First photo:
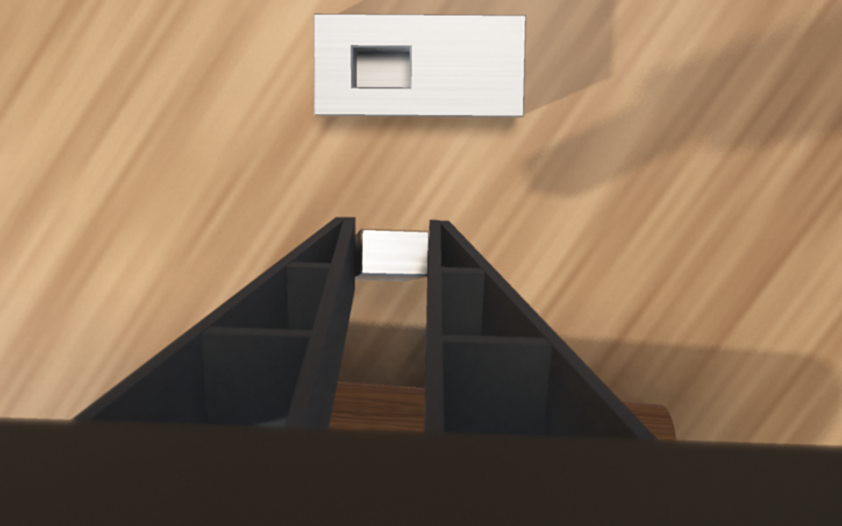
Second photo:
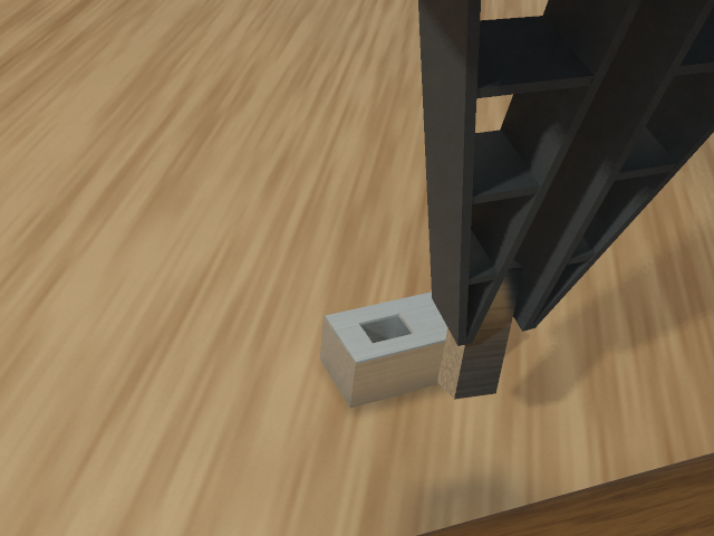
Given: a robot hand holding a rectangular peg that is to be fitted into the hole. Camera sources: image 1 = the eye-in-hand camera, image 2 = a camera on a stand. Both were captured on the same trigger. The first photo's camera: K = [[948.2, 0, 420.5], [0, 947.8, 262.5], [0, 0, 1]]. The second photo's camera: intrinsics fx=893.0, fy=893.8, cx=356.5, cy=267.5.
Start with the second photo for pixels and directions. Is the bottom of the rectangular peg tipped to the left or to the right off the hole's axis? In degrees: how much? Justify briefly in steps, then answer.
Bottom at (466, 389)
10 mm back along its center line: (474, 350)
If it were straight, that would be at (473, 356)
The difference has a component of 0.3 px to the right
At about 4.55 px/mm, that's 0.3 / 4.55 = 0.1 mm
Its upper end leans asin(0.1 / 10) = 1° that way, so its bottom points to the left
Answer: 1 degree left

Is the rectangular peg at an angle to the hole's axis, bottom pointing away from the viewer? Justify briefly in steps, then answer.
If it were straight, the rectangular peg would be seen about 48° from end-on
It's seen about 62° from end-on
Its upper end leans 62 - 48 = 14° away from the viewer, so its bottom points toward the viewer
Answer: no

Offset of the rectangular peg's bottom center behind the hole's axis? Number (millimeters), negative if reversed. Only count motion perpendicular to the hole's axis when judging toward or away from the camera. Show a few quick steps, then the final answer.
Bottom at (466, 389), hole at (386, 328)
Gap along the axis ≈ 11.8 mm
Pushed straight in, it lands at (458, 426)
Its miss has a component of 82.9 px toward the viewer
Scale that way ≈ 2.67 px/mm
Offset = 82.9 / 2.67 = 31.0 mm
Answer: -31.0

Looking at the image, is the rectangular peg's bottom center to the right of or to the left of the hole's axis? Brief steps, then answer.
Bottom at (466, 389), hole at (386, 328)
Gap along the axis ≈ 11.8 mm
Pushed straight in, it lands at (458, 426)
Its miss has a component of 87.4 px to the right
Scale that way ≈ 4.02 px/mm
Offset = 87.4 / 4.02 = 21.7 mm
Answer: right
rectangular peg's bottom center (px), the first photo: (377, 261)
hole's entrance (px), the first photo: (381, 67)
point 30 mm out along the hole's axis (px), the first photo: (372, 56)
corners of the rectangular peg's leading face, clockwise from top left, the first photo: (349, 241), (406, 243), (405, 281), (348, 280)
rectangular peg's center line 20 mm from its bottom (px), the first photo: (388, 256)
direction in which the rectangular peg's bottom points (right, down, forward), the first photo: [-0.13, 0.05, 0.99]
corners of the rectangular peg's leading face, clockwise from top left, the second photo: (437, 383), (478, 378), (495, 394), (453, 400)
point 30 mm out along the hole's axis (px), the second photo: (399, 234)
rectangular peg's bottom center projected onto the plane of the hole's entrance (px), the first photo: (380, 253)

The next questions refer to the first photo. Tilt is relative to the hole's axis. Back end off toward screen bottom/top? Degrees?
Toward screen top, 11°

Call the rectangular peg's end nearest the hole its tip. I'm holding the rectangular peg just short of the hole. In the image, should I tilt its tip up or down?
Up
